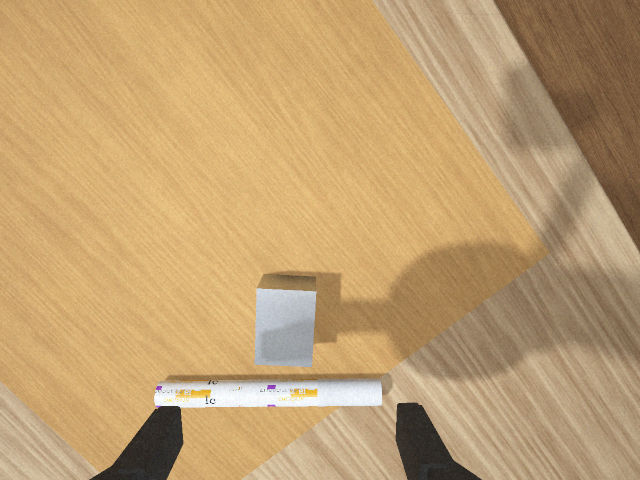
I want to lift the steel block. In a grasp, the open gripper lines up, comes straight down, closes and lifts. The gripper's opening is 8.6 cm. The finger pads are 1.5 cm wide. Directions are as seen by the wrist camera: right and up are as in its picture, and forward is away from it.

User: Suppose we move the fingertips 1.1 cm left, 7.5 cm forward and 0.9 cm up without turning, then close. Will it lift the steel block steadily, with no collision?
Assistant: Yes.

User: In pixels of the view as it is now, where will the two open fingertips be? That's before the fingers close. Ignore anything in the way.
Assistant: (210, 349) and (353, 347)

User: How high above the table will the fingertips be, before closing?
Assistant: 1.4 cm

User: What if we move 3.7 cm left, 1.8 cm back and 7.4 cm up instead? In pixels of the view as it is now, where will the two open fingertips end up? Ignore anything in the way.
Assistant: (60, 241) and (303, 240)

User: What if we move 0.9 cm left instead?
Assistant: (160, 425) and (373, 422)
